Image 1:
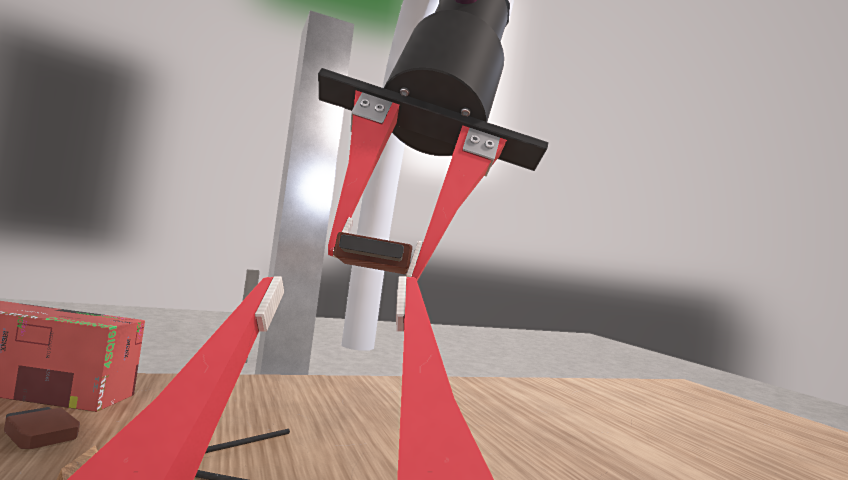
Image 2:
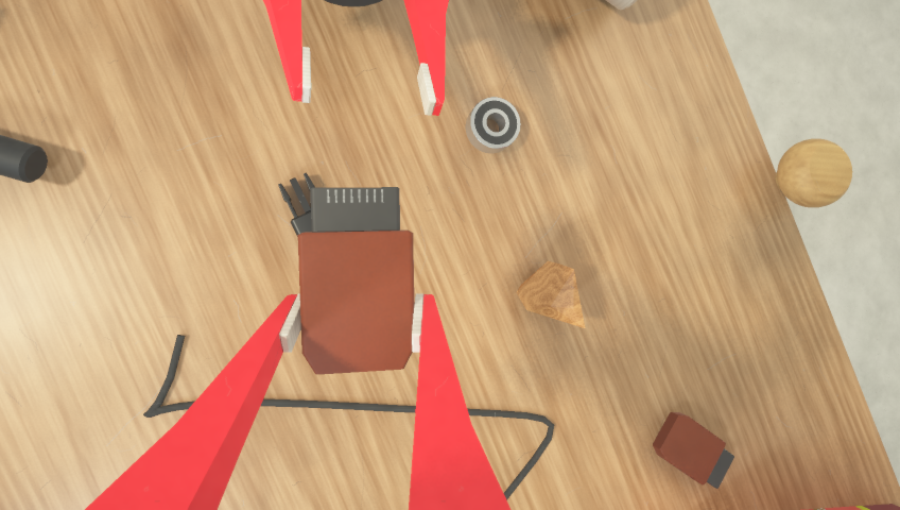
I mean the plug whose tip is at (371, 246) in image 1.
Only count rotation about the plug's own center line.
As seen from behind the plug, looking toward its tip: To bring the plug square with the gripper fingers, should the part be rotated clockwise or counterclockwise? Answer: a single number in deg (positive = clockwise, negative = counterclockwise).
-9
